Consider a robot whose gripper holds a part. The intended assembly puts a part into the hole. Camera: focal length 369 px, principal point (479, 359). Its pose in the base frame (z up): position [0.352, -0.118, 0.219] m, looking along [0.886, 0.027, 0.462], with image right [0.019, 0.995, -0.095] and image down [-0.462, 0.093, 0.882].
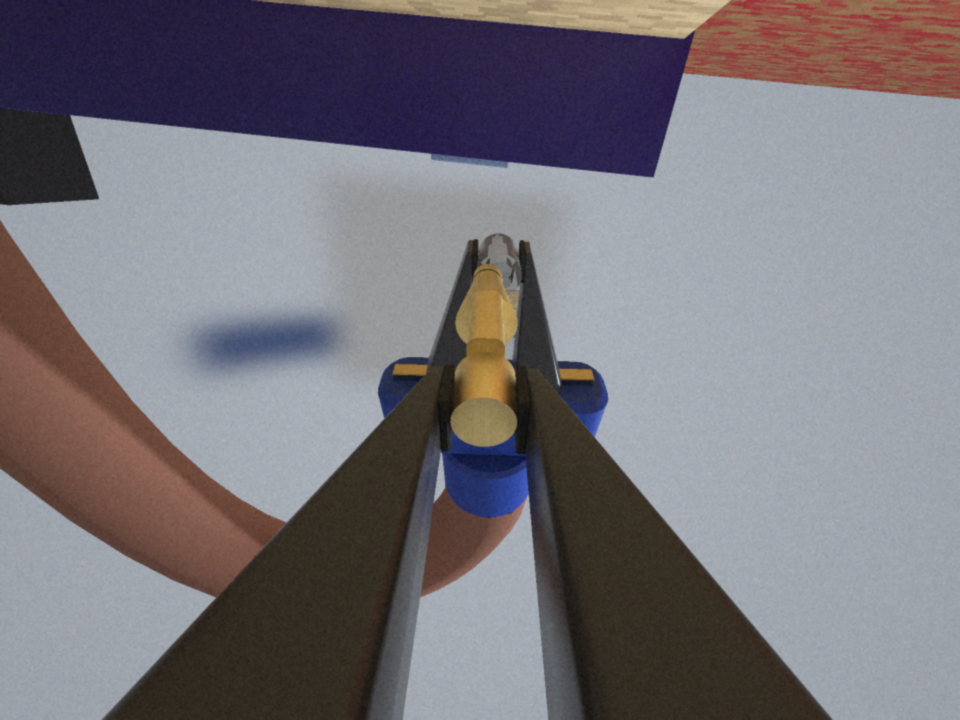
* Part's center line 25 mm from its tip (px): (487, 300)
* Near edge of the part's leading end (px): (487, 264)
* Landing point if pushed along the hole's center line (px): (487, 276)
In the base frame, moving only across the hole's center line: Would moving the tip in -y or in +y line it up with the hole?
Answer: +y
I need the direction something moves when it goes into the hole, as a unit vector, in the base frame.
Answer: [1.00, 0.00, -0.10]
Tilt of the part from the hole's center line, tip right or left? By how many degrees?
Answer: 0 deg
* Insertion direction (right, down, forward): [0.03, -0.55, 0.84]
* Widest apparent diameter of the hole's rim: 29 px
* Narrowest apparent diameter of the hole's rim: 28 px
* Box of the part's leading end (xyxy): [474, 264, 501, 290]
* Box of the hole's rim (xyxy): [484, 262, 513, 289]
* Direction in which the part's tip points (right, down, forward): [0.03, -0.55, 0.84]
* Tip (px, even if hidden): (487, 277)
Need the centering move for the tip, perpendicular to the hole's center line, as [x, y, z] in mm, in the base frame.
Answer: [0.0, 4.9, -0.4]
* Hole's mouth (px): (498, 276)
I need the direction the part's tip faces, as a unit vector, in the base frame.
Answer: [1.00, 0.00, -0.10]
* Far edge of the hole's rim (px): (498, 290)
